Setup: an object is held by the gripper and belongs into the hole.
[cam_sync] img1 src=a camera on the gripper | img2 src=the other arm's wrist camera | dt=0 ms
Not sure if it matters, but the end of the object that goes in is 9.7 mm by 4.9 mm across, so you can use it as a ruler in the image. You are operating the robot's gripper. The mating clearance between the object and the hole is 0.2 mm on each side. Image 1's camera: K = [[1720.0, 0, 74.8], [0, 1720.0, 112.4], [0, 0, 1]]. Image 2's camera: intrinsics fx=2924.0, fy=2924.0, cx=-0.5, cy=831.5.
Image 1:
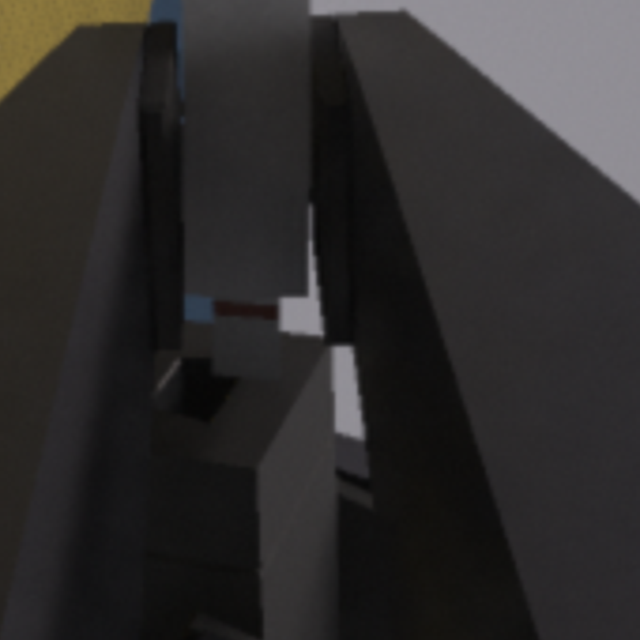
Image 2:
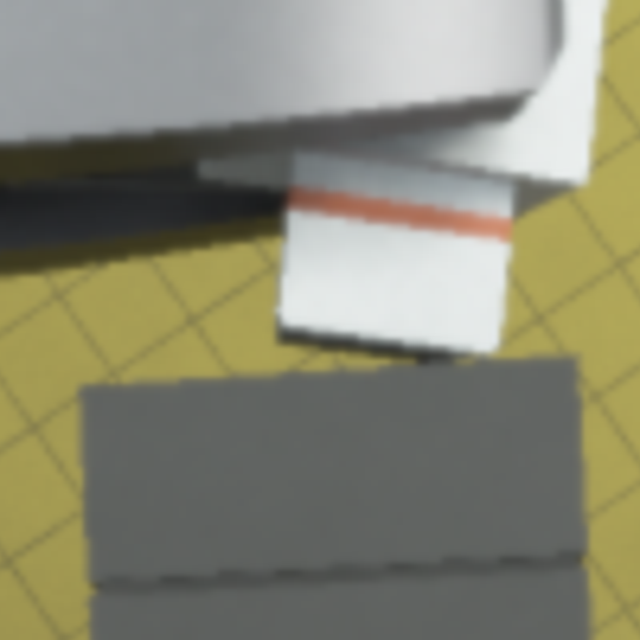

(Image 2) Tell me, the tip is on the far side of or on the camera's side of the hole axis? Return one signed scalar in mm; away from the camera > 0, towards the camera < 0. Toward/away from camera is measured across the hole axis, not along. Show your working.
Image 2: tip at (370, 346), hole at (327, 399)
Image 1: tip at (245, 359), hole at (197, 385)
Let g be the gap along the axis, d the offset away from image 2's camera, and s the offset to the right in image 2
s ≈ 2.0 mm
In image 2 it looks 2.1 mm out along the axis: 0.99 g - 0.15 d = 2.1
In image 1 it looks 3.7 mm across the axis (right is positive): -0.94 d + 0.35 s = 3.7
Solving: g = 1.6 mm, d = -3.2 mm
So: -3.2

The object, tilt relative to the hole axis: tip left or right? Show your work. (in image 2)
Tip at (370, 346)
10 mm back along its center line: (393, 114)
If it were straight, that would be at (359, 114)
The difference has a component of 34.1 px right
At about 23.6 px/mm, that's 34.1 / 23.6 = 1.4 mm
Its back end leans asin(1.4 / 10) = 8° that way, so its tip points left
So: left

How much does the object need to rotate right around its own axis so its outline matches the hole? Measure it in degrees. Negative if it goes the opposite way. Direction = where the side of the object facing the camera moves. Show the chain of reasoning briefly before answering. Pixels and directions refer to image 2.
Across its tip, its midline runs from (269, 333) to (469, 360)
Matched to the hole, that would run from (265, 338) to (475, 355)
So it's rolled about 18° right
So: -18

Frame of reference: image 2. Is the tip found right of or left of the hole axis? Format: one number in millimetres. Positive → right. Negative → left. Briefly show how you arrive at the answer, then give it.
Tip at (370, 346), hole at (327, 399)
Gap along the axis ≈ 1.6 mm
Pushed straight in, it lands at (372, 384)
Its miss has a component of 45.5 px right
Scale that way ≈ 23.26 px/mm
Offset = 45.5 / 23.26 = 2.0 mm
So: 2.0

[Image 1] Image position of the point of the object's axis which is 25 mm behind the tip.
(244, 31)

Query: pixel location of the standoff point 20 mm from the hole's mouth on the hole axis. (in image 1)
(184, 136)

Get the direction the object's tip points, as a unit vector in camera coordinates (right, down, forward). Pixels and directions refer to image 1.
[0.02, 0.98, 0.19]

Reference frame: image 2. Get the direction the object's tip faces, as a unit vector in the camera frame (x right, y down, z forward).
[-0.10, 1.00, -0.01]

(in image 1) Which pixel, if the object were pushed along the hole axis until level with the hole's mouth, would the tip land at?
(246, 378)

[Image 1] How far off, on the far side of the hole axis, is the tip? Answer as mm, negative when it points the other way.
0.8

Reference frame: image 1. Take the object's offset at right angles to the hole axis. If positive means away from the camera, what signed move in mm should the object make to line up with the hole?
-0.8 mm
